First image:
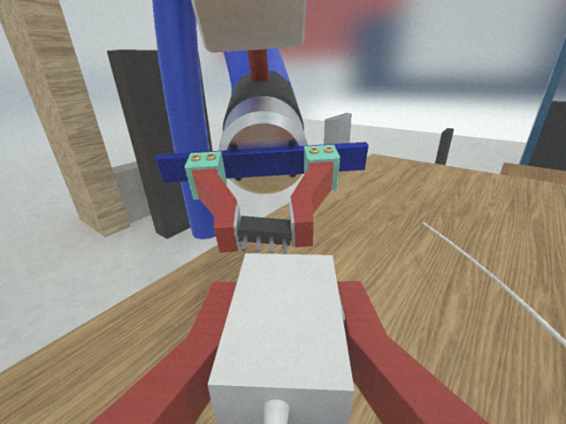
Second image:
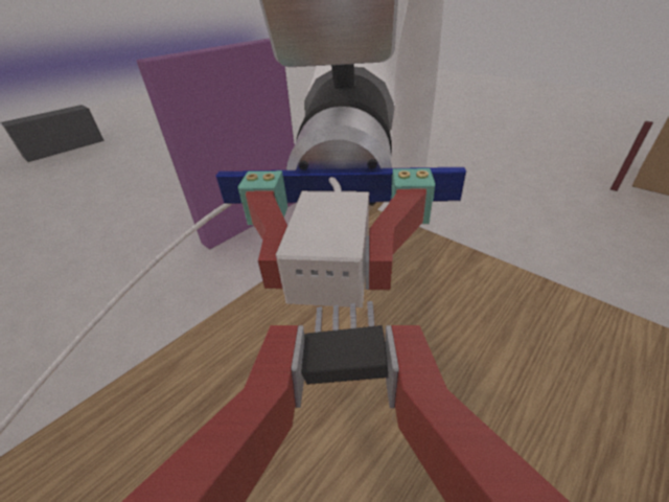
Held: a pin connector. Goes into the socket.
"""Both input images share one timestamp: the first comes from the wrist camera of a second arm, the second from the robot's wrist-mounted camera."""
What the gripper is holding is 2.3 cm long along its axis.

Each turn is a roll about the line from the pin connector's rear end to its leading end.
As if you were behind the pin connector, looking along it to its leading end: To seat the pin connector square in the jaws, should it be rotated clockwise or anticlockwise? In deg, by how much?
Clockwise, 10 deg
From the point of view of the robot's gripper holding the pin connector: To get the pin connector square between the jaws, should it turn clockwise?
Yes
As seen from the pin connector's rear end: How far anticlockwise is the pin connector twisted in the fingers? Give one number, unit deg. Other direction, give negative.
10
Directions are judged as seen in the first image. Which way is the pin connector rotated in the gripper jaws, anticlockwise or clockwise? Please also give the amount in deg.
Clockwise, 10 deg
